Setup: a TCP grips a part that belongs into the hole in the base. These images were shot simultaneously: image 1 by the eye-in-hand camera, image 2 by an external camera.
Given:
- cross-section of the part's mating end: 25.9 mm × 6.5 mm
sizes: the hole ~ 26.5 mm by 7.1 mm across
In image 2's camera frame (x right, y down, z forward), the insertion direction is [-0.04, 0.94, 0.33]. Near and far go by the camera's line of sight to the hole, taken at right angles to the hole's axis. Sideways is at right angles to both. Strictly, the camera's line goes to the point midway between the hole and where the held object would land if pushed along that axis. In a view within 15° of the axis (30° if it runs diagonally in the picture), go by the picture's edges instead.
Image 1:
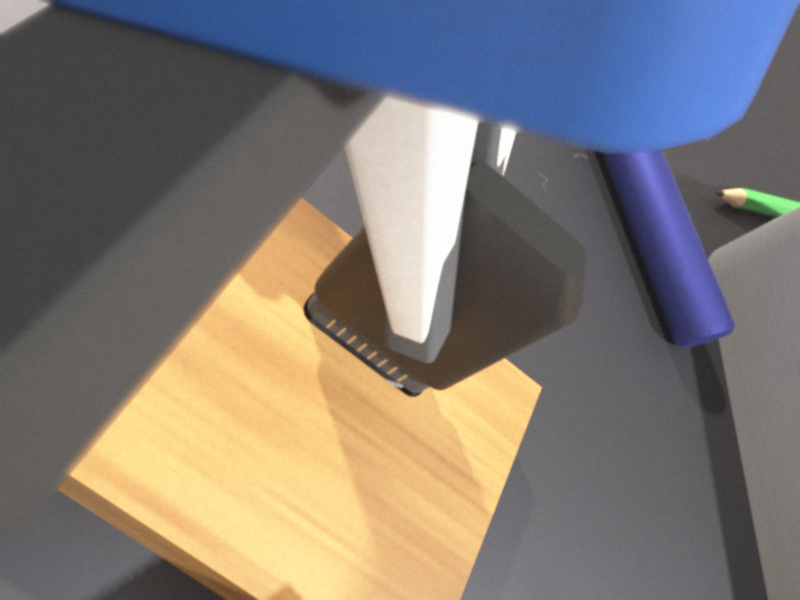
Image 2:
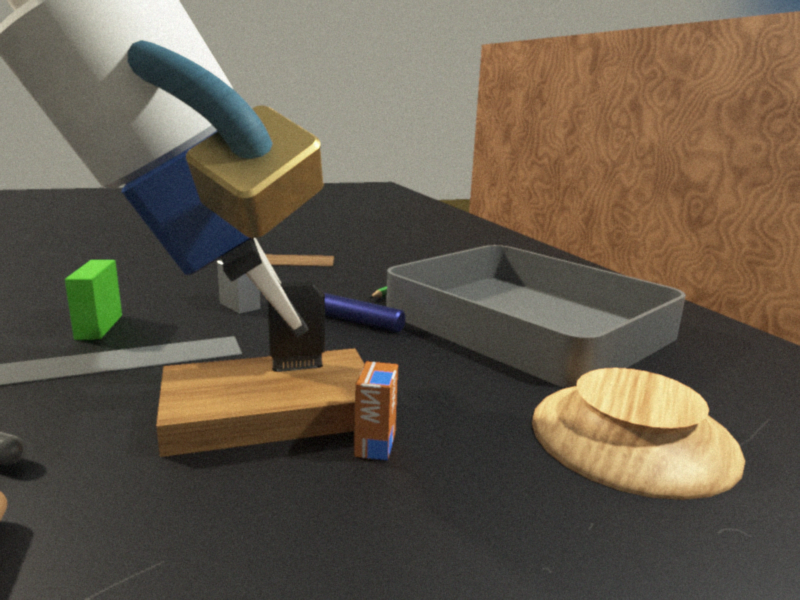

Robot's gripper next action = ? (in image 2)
It's lined up and straight, so guide it straight in.
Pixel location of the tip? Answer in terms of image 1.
(369, 341)
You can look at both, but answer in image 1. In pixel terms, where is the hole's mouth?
(367, 344)
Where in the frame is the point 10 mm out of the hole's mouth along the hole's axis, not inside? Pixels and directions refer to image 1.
(393, 324)
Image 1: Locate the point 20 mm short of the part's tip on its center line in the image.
(426, 298)
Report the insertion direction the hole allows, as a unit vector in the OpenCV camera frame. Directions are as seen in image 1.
[-0.47, 0.38, 0.80]
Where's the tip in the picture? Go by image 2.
(297, 365)
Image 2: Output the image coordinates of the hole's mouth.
(297, 367)
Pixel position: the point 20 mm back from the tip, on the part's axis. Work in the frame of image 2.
(296, 330)
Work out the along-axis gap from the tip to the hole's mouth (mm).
1.0
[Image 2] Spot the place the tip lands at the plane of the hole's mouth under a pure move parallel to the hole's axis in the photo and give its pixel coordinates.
(297, 367)
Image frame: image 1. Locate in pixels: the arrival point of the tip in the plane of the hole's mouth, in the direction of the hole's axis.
(367, 343)
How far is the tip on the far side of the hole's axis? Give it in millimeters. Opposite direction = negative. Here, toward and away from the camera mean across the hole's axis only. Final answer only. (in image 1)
0.1
